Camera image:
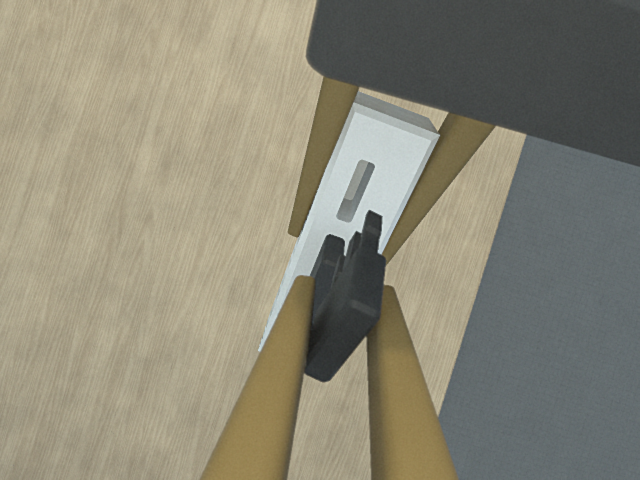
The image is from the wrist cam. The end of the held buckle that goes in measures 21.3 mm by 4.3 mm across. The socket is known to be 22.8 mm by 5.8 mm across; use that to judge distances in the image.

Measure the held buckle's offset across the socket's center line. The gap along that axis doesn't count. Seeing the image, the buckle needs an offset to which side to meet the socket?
The left
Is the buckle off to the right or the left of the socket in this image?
The right
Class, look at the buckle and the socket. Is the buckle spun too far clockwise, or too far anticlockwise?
clockwise
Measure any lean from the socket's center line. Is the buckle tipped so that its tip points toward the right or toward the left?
Its tip points toward the right.
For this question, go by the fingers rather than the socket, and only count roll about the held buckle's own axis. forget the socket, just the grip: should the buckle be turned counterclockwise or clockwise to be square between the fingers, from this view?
counterclockwise
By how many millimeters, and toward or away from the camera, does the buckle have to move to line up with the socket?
3.2 mm toward the camera.
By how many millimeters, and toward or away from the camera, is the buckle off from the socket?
3.2 mm away from the camera.
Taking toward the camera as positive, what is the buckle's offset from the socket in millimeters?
-3.2 mm
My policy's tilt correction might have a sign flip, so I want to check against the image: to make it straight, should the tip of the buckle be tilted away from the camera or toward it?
The tip should be tilted away from the camera.
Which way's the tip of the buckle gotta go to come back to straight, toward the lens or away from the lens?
Away
